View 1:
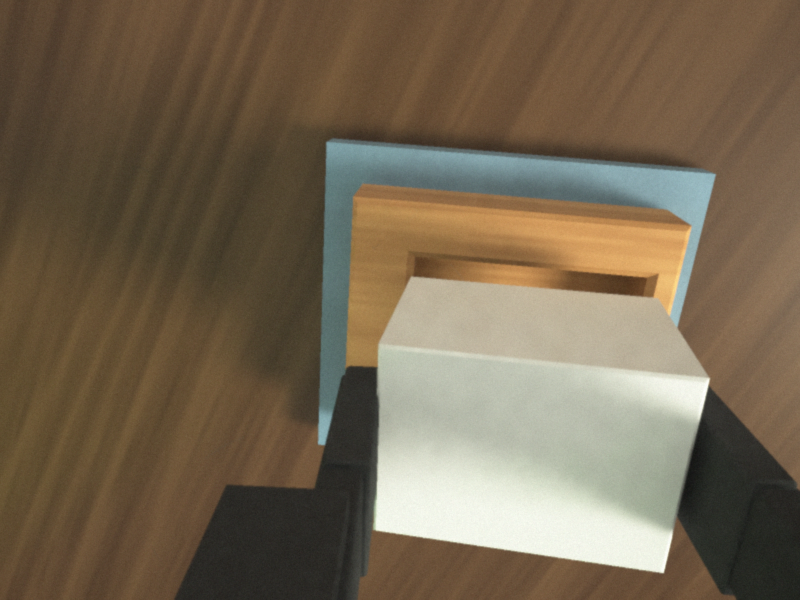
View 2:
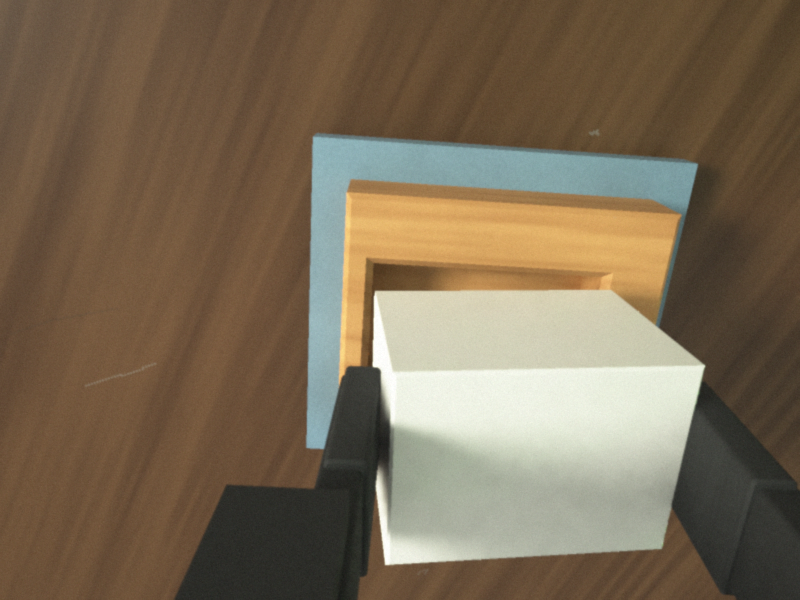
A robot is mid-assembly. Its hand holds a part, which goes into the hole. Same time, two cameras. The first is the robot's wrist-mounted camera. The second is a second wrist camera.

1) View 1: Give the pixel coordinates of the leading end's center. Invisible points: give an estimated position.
[521, 366]

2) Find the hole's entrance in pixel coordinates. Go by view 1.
[519, 348]

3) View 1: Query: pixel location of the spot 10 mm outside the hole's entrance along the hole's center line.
[523, 364]

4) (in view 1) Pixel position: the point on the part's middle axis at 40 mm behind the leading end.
[524, 455]

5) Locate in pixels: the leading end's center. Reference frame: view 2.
[487, 369]

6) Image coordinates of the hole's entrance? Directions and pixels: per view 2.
[479, 350]

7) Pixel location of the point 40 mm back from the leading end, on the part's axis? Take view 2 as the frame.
[536, 462]

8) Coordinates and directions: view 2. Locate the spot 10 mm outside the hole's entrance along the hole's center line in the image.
[485, 367]

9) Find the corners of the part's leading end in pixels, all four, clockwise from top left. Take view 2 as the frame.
[377, 292], [607, 291], [583, 435], [373, 443]

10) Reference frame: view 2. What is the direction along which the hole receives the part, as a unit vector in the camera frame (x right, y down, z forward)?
[-0.02, -0.36, 0.93]

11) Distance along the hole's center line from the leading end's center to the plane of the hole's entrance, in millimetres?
11 mm

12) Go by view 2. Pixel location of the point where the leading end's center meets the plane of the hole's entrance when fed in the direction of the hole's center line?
[481, 350]

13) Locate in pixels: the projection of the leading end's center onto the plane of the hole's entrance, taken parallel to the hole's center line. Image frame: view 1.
[517, 348]

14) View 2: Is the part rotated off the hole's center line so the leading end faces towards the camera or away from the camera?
Towards

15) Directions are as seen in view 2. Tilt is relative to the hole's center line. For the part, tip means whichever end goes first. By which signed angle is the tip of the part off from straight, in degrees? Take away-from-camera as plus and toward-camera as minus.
-2°

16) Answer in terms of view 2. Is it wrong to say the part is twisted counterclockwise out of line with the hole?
No

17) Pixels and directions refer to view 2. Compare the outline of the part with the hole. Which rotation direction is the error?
Counterclockwise

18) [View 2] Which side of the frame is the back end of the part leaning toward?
Right

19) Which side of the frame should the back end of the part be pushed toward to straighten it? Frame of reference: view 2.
Left

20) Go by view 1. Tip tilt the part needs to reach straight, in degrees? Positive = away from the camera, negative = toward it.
-2°

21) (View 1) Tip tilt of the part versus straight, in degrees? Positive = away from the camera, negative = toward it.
+2°
